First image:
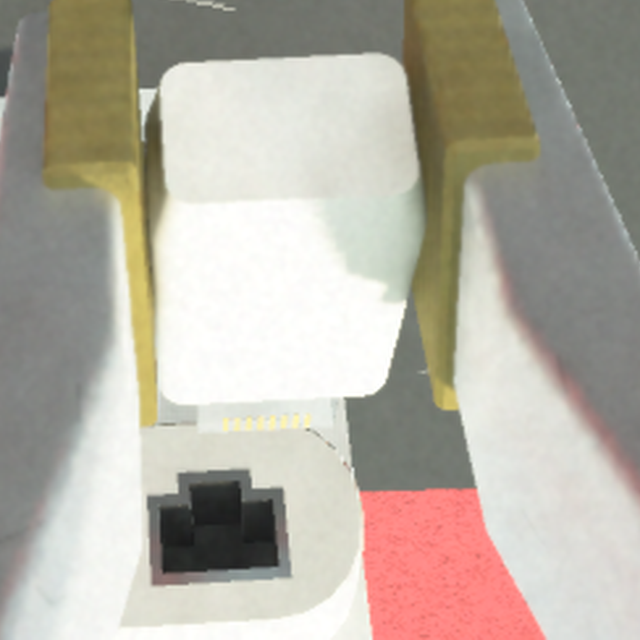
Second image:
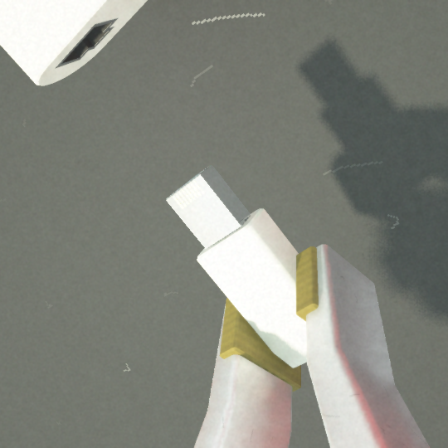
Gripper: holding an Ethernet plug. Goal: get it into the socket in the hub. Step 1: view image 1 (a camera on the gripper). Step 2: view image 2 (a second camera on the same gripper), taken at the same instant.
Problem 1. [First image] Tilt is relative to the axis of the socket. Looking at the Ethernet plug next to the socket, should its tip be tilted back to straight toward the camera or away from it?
Its tip should be tilted back toward the camera.

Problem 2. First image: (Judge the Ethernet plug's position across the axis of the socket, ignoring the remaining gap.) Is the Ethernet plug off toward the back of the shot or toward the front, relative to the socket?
Toward the back

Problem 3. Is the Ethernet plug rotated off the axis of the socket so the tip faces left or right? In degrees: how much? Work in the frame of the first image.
Left, 1°
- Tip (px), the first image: [262, 393]
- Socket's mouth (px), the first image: [218, 536]
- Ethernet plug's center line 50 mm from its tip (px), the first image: [286, 136]
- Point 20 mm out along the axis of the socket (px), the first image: [214, 473]
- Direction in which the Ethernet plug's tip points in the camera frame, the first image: [0.03, 0.55, 0.84]
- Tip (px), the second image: [188, 181]
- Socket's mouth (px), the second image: [86, 43]
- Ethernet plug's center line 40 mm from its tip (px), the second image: [292, 311]
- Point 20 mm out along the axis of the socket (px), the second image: [151, 118]
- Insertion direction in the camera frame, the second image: [-0.62, -0.75, -0.22]
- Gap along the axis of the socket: 35.6 mm
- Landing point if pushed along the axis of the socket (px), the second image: [78, 55]
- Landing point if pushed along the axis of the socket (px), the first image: [261, 518]

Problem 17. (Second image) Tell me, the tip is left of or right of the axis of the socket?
Left

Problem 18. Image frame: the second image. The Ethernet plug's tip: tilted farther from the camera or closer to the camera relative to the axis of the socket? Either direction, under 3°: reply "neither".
neither

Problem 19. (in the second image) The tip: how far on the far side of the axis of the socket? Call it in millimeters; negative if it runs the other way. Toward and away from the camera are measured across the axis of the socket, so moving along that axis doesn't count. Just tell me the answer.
3.8
